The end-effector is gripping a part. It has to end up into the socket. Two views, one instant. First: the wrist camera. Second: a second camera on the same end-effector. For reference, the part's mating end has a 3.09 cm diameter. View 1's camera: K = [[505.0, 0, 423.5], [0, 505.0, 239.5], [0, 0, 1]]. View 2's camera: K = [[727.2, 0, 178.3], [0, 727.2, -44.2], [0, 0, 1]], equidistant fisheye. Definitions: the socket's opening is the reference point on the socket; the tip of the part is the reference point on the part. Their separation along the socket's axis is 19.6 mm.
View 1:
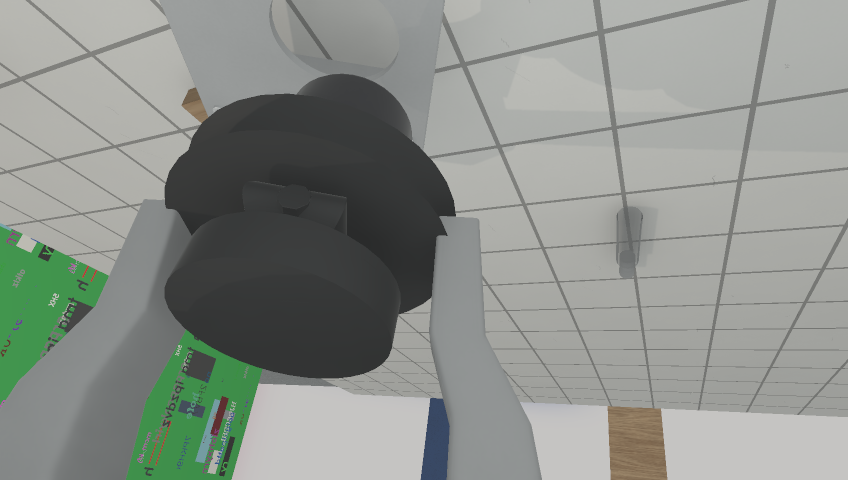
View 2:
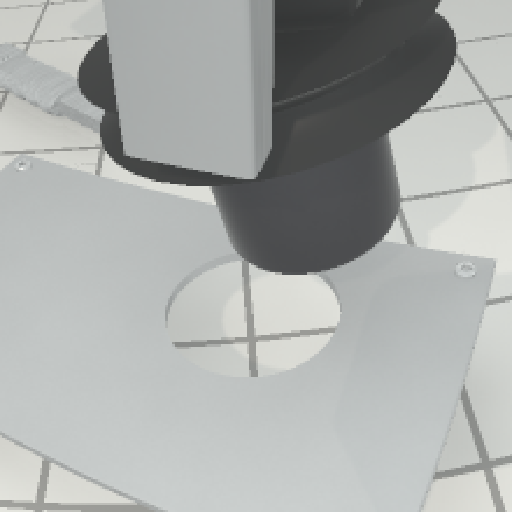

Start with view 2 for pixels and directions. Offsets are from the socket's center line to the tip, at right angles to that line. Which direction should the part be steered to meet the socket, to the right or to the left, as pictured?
It should be steered to the left.
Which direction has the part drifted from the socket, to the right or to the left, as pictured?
It has drifted to the right.
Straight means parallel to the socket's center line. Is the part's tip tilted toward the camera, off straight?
Yes.
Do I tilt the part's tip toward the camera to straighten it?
No.
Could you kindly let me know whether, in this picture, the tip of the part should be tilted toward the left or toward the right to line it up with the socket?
The tip should be tilted toward the left.
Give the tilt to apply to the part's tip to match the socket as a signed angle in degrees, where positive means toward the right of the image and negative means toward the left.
-11°
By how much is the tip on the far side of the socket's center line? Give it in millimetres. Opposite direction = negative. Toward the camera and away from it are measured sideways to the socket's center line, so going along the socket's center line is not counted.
+3.2
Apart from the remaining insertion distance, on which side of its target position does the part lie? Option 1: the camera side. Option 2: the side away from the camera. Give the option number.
2
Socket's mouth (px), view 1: (334, 35)
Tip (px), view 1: (352, 125)
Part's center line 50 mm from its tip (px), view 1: (295, 286)
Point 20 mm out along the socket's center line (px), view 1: (316, 93)
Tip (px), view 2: (315, 217)
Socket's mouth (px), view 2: (252, 309)
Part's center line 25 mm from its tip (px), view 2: (281, 98)
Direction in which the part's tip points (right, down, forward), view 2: [0.30, 0.92, 0.25]
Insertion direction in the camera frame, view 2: [0.12, 0.93, 0.33]
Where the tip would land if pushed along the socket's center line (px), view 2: (317, 292)
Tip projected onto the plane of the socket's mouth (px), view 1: (366, 70)
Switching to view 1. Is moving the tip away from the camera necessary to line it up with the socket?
No
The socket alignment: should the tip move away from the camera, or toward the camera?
Toward
